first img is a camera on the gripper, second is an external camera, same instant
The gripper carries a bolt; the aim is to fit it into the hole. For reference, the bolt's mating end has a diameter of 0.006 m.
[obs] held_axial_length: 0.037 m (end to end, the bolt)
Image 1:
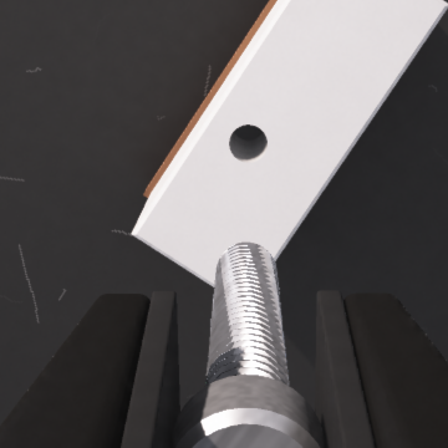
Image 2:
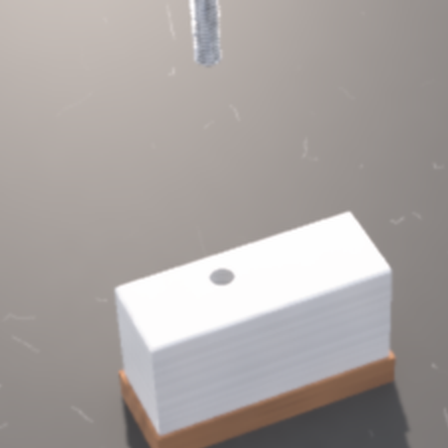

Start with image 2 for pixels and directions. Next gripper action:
It's lined up and straight, so guide it straight in.

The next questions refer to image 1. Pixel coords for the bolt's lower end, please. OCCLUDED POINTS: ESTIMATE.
[246, 270]

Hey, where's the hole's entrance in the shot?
[248, 143]

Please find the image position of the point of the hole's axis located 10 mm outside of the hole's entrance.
[248, 154]

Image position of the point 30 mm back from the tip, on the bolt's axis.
[247, 429]

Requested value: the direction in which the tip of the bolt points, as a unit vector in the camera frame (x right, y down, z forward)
[0.02, -0.11, 0.99]

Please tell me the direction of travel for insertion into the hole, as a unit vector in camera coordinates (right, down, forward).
[0.03, -0.10, 0.99]

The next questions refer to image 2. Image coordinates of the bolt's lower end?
[207, 58]

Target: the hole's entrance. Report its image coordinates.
[222, 276]

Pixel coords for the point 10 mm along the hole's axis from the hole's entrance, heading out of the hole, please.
[220, 247]

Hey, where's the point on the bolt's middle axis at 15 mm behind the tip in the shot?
[204, 2]

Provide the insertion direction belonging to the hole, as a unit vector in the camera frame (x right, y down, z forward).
[0.01, 0.65, 0.76]

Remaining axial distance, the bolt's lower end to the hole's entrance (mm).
67 mm

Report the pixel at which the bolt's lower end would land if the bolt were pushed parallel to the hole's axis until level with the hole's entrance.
[221, 277]

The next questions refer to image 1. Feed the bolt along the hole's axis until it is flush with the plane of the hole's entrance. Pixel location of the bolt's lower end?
[247, 144]

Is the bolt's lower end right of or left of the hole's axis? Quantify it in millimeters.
0 mm

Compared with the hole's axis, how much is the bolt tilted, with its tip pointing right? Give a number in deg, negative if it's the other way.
0
